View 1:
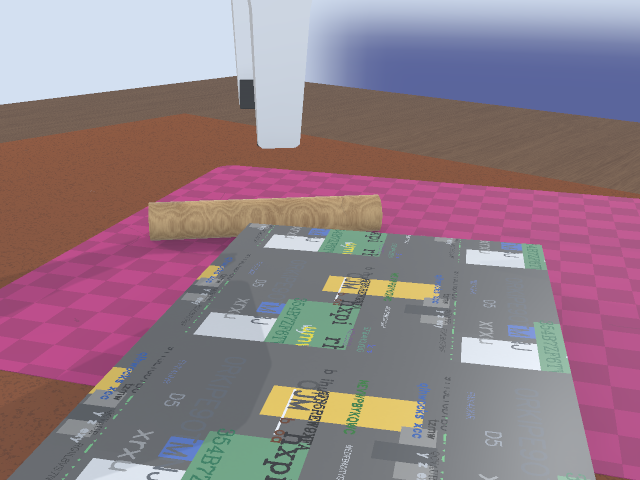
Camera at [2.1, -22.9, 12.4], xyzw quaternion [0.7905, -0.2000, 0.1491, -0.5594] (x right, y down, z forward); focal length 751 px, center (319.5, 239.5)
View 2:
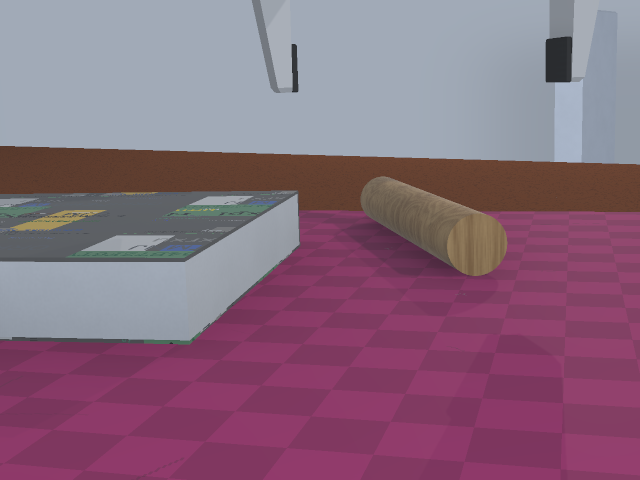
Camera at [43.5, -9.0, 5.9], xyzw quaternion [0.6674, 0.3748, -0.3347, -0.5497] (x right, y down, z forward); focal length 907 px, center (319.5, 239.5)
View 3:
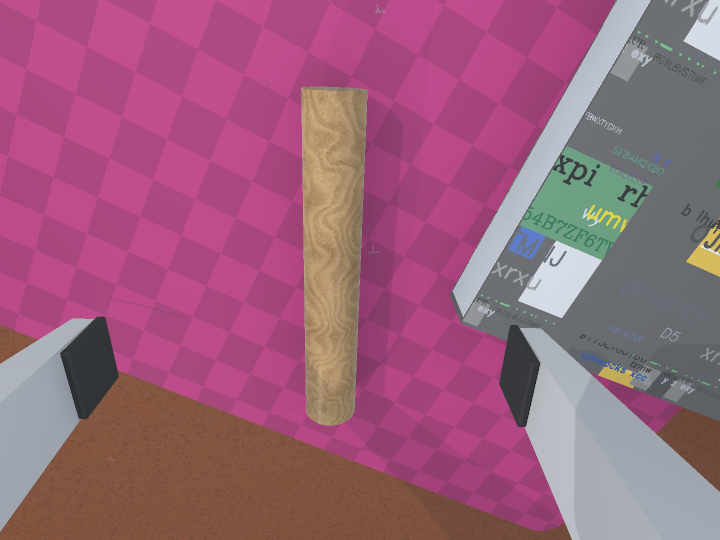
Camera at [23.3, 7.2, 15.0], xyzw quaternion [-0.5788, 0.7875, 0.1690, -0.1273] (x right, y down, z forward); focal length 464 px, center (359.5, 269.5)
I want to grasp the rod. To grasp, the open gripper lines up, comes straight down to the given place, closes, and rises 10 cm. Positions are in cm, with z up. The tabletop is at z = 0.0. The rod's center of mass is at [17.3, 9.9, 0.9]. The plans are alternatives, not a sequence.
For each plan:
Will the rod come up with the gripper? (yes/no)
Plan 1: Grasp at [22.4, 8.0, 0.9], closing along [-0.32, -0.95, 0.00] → yes
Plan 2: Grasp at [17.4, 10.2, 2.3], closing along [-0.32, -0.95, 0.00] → no
